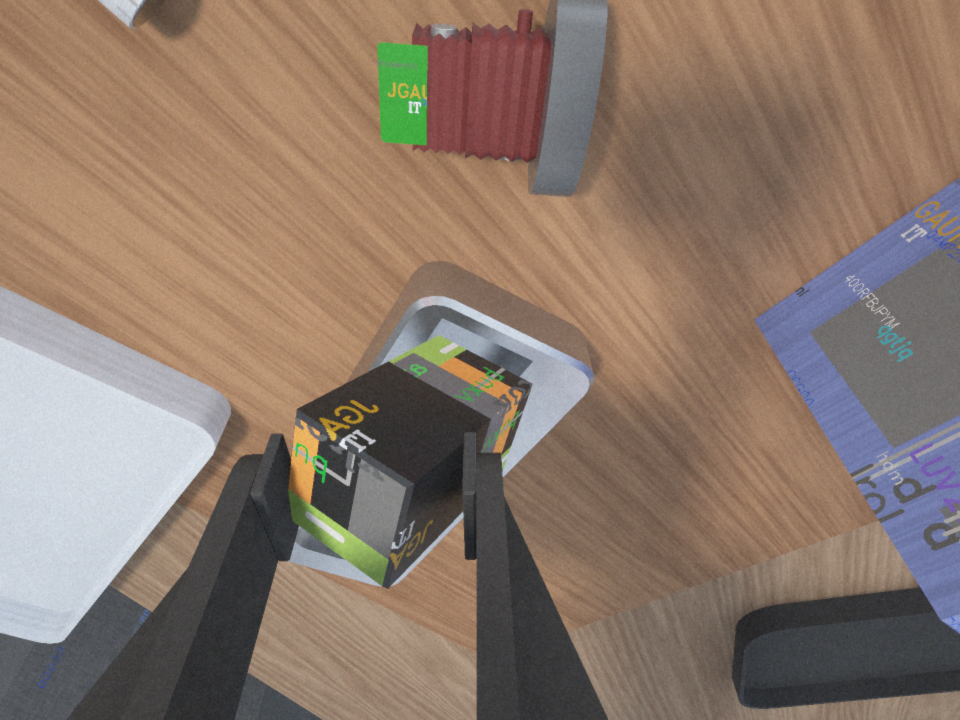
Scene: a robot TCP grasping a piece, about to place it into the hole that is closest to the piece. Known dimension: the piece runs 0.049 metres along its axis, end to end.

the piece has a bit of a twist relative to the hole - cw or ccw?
ccw
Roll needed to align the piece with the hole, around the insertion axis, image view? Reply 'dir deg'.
cw 20
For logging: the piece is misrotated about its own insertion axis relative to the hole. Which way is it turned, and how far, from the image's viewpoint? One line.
counterclockwise 20 degrees
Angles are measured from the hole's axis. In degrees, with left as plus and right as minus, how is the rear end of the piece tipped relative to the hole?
+31°
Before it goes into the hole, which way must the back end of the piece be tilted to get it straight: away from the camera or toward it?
The back end must be tilted 18° away from the camera.
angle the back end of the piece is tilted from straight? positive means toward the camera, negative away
+18°
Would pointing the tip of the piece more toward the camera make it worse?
No
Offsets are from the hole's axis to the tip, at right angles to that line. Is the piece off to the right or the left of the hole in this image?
The right
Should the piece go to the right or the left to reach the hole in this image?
The left
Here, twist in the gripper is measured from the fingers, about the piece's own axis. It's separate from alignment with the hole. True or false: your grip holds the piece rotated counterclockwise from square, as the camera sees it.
False
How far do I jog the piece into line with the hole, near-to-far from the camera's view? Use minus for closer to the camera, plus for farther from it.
+7.5 mm
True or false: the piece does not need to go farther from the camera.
False
